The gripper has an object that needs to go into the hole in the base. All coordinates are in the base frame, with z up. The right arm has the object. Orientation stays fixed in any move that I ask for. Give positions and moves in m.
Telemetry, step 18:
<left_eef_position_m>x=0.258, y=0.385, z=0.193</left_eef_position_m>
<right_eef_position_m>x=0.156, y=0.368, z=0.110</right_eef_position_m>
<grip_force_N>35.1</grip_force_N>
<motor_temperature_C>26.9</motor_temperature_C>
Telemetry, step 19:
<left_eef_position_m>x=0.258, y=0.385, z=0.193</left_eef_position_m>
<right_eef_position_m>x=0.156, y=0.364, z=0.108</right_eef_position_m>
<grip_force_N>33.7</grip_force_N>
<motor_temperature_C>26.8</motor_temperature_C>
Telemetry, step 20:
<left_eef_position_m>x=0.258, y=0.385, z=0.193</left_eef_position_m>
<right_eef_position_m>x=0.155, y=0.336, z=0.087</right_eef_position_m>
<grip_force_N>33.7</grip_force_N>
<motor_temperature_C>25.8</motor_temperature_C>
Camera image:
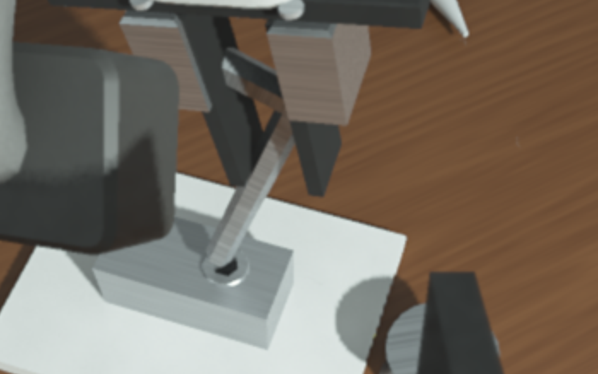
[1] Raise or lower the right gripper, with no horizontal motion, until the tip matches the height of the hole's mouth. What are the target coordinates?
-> x=0.155, y=0.336, z=0.081

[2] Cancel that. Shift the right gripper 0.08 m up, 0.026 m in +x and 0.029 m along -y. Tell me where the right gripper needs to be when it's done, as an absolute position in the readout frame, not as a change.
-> x=0.181, y=0.307, z=0.167

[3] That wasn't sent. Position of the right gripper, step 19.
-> x=0.156, y=0.364, z=0.108
